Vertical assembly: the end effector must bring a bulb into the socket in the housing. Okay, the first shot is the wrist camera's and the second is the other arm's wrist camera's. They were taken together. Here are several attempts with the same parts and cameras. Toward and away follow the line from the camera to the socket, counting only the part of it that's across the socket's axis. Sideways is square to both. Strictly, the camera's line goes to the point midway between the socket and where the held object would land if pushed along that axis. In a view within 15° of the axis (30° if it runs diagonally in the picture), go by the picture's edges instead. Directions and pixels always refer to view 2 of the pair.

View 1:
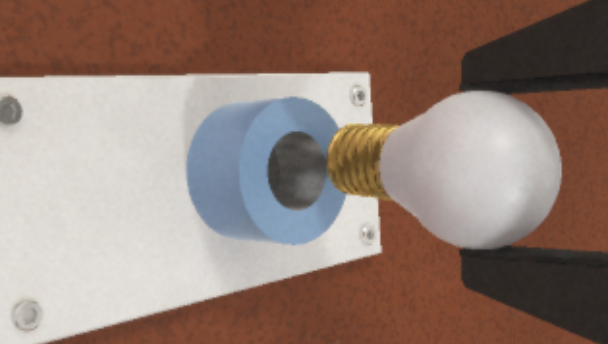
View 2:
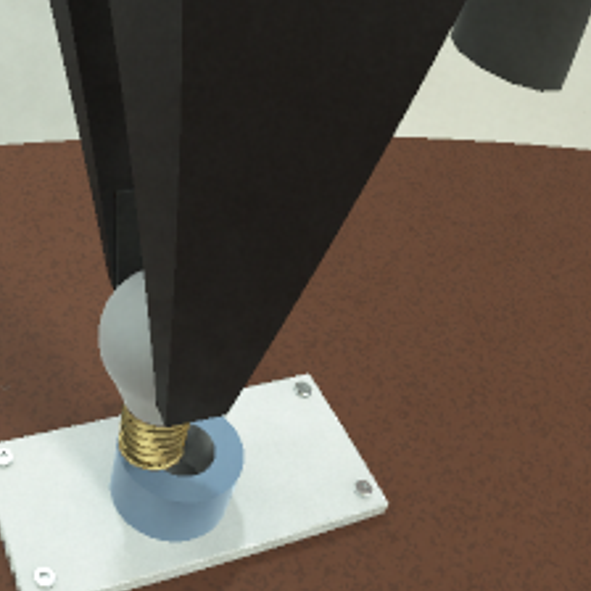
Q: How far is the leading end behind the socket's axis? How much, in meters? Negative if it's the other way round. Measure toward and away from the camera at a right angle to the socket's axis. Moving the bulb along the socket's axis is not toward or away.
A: -0.0061
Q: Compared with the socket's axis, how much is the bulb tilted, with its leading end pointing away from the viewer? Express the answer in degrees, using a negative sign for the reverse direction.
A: -4
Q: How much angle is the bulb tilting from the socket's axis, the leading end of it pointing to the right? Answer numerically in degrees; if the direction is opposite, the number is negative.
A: 2
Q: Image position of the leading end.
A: [150, 446]

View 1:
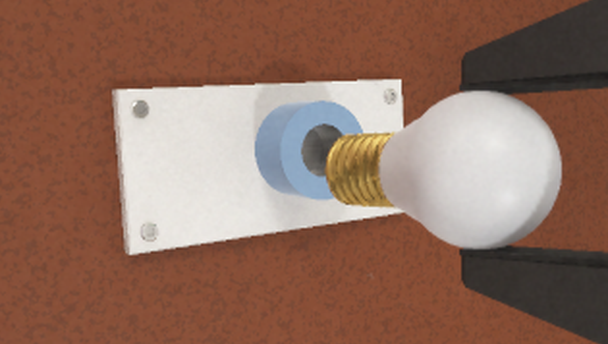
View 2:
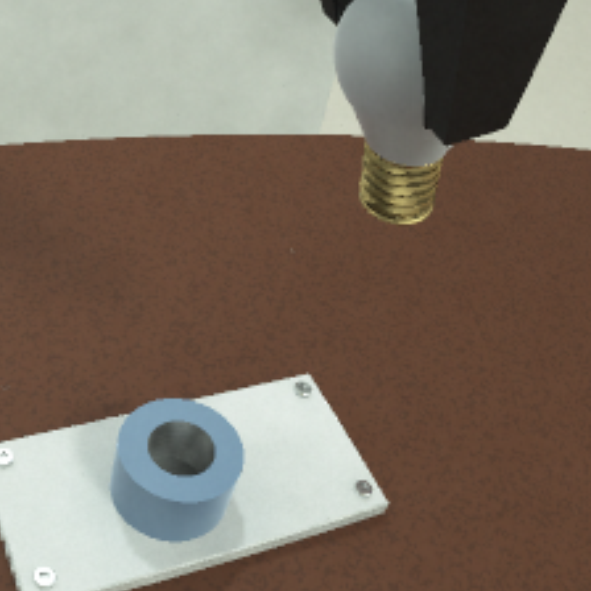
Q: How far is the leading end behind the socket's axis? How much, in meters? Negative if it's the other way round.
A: 0.0205
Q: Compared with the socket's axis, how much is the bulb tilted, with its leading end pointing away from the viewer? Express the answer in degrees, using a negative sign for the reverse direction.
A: 10
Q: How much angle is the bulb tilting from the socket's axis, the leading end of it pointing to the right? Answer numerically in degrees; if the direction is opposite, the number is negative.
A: 9
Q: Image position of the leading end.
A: [395, 200]

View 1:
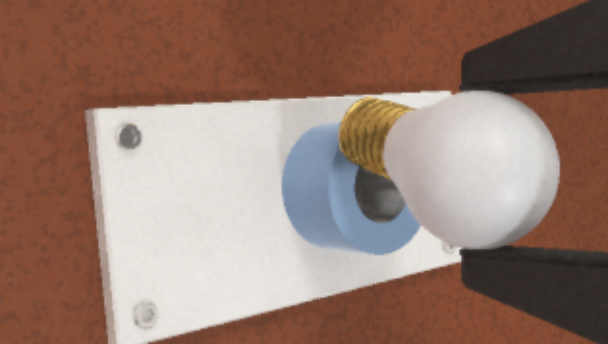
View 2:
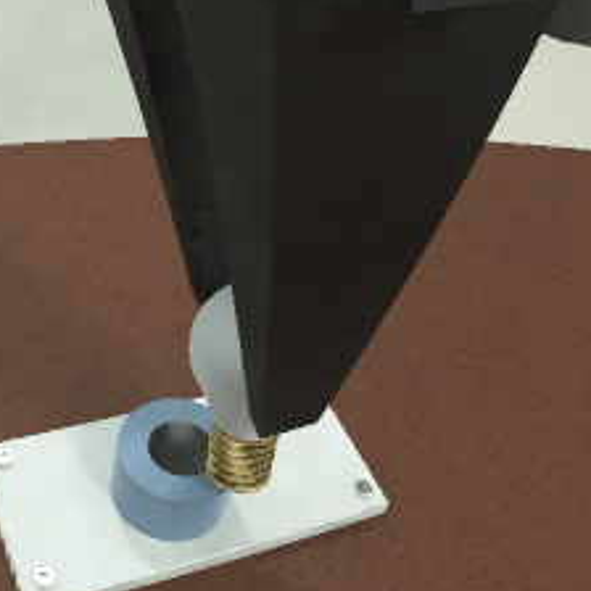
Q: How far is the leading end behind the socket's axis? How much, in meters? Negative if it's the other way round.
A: -0.0047
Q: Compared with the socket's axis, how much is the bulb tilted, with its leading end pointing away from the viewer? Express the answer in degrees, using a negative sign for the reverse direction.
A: -13
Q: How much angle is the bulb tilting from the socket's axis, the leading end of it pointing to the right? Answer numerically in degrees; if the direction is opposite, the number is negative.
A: 8
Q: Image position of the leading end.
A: [237, 472]

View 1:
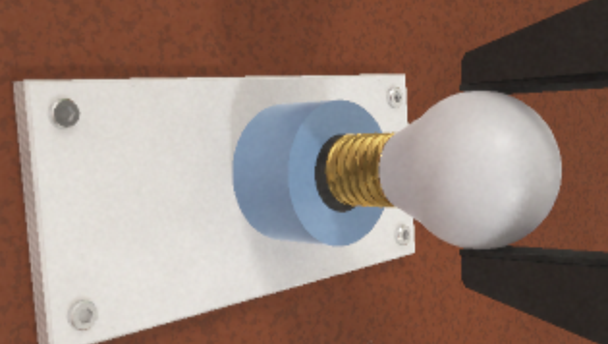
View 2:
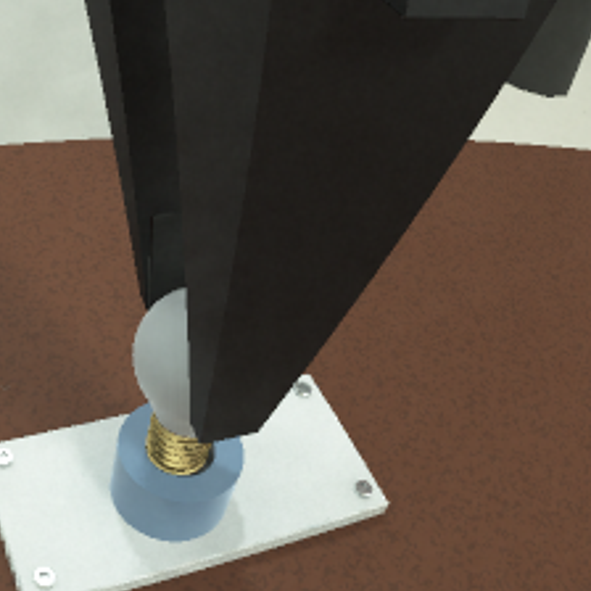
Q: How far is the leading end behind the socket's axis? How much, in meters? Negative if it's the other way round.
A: -0.0012
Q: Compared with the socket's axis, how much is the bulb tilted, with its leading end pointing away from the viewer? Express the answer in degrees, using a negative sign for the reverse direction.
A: 1
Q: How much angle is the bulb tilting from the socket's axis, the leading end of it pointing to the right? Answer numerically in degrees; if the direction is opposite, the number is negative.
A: 0
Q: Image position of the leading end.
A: [176, 450]

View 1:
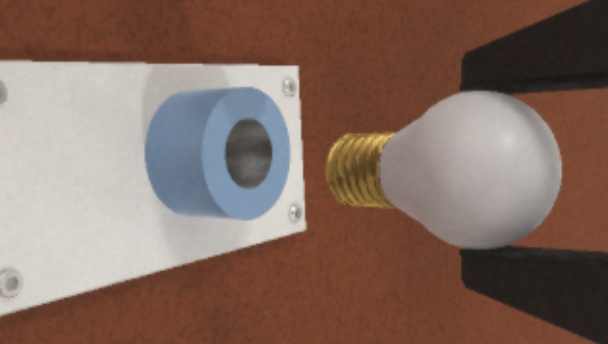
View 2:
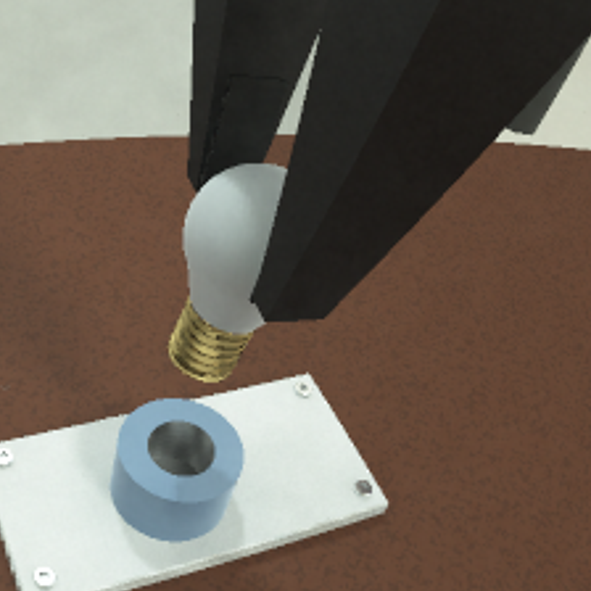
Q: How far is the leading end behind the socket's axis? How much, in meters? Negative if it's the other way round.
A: 0.0027
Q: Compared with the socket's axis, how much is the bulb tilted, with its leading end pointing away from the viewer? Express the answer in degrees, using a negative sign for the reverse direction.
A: -4
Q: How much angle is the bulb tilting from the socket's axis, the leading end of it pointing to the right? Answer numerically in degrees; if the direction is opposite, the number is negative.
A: -10
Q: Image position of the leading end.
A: [199, 357]
